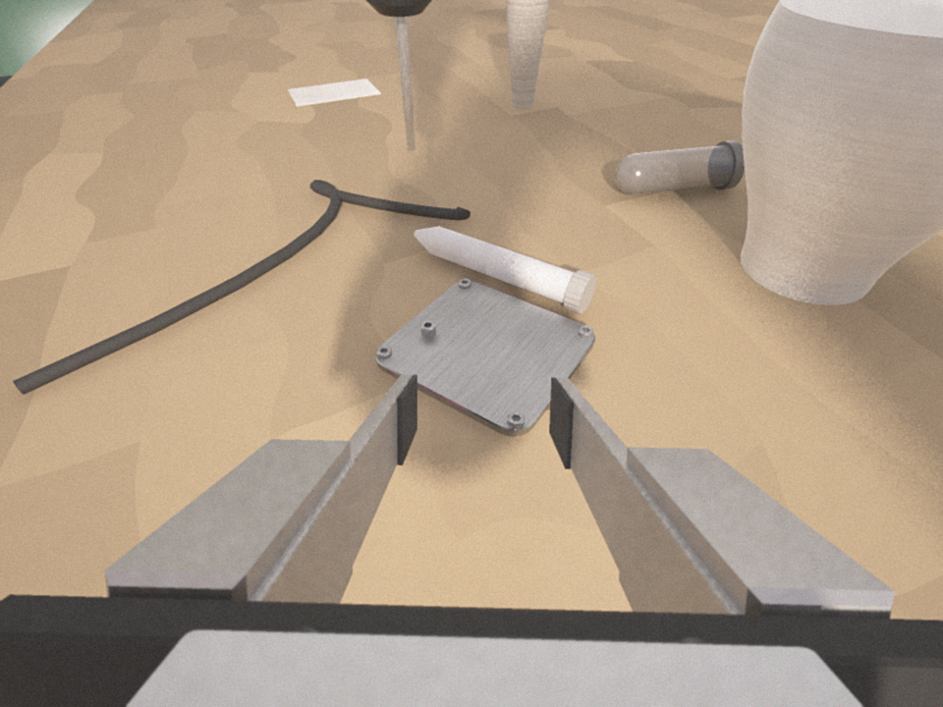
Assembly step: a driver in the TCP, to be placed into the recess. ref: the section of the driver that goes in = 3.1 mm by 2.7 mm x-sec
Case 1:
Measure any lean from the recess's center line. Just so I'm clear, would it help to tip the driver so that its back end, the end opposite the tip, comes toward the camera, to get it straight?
No
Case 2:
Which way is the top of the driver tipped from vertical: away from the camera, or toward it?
toward
